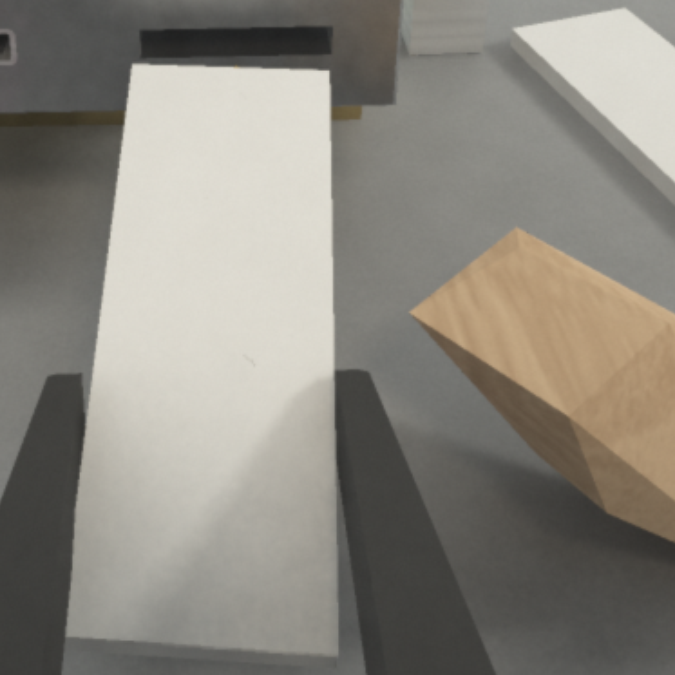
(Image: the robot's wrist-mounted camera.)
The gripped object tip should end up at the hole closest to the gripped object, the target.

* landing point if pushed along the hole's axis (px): (228, 44)
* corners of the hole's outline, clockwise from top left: (139, 29), (332, 25), (331, 54), (140, 58)
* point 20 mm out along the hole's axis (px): (241, 117)

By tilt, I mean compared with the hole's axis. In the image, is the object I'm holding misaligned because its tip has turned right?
Yes

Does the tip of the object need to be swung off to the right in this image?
No.

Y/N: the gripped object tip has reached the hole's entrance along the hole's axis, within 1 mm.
no

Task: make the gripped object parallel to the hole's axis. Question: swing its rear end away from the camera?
no

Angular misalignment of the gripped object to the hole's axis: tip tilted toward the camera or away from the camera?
toward
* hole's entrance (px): (236, 42)

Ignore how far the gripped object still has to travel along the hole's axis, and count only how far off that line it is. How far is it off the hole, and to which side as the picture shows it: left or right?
1.2 mm to the left

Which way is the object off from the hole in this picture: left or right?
left
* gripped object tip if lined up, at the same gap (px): (238, 73)
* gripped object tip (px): (230, 75)
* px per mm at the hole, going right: 6.6
